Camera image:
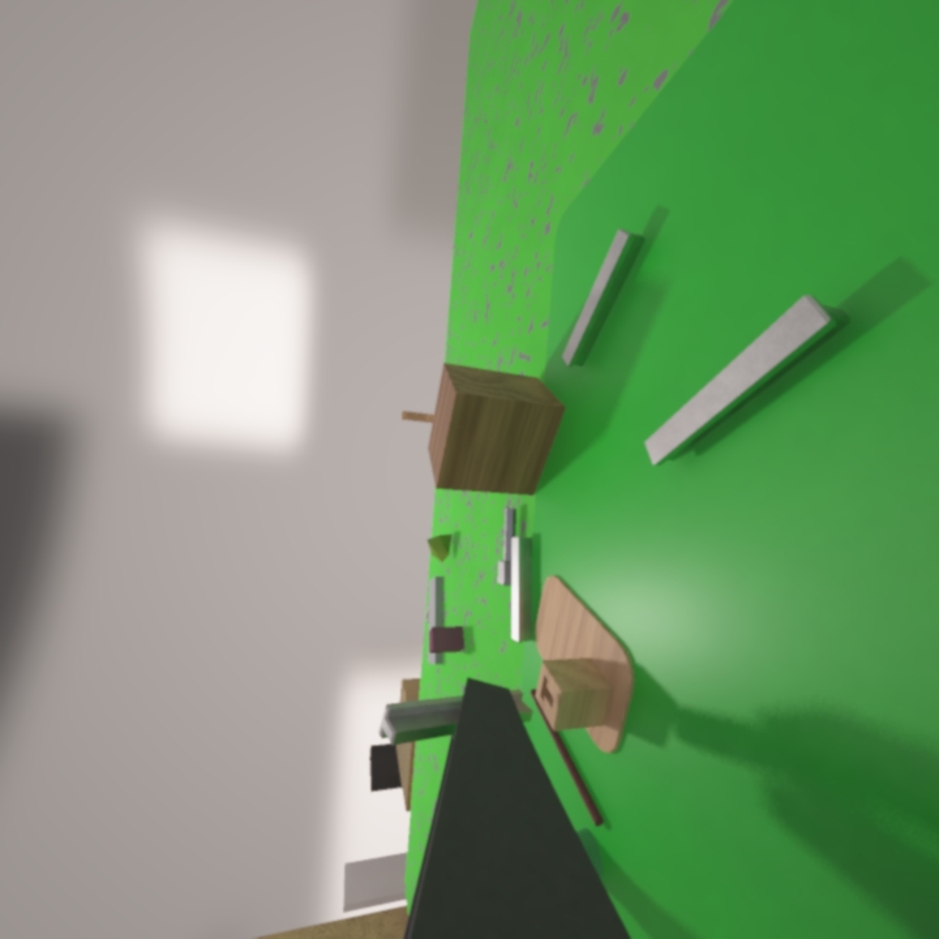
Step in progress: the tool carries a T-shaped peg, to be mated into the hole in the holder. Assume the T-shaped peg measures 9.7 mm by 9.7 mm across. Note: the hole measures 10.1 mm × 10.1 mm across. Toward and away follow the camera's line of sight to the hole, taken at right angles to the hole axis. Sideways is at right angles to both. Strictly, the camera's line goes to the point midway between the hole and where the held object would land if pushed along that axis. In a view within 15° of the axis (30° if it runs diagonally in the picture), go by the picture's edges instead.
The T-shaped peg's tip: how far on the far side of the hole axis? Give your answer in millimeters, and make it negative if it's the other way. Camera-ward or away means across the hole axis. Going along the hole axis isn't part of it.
3

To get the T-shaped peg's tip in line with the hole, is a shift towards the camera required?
yes

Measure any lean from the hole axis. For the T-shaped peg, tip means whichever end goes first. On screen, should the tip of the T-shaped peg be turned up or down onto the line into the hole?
down

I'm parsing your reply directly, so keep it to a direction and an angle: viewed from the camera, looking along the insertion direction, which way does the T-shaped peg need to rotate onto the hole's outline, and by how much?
clockwise 8°

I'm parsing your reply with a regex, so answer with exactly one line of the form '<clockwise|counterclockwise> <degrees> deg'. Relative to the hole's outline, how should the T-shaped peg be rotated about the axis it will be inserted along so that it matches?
clockwise 8 deg

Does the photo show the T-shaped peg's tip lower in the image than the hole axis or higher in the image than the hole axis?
lower

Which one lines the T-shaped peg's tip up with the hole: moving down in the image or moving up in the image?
up

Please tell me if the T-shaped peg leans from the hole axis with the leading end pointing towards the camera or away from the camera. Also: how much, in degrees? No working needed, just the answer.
away, 21°

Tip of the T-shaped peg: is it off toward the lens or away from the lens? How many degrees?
Away from the lens, 21°

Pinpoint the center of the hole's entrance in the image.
x=547, y=694

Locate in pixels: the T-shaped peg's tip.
x=524, y=708

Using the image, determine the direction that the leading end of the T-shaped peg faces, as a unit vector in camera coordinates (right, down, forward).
[0.80, 0.23, 0.56]

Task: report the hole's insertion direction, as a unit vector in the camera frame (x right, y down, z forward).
[0.96, 0.08, 0.27]

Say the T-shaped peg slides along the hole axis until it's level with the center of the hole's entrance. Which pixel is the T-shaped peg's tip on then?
x=546, y=706

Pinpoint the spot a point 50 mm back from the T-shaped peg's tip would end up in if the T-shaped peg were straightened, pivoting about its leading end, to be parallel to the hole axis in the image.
x=398, y=719
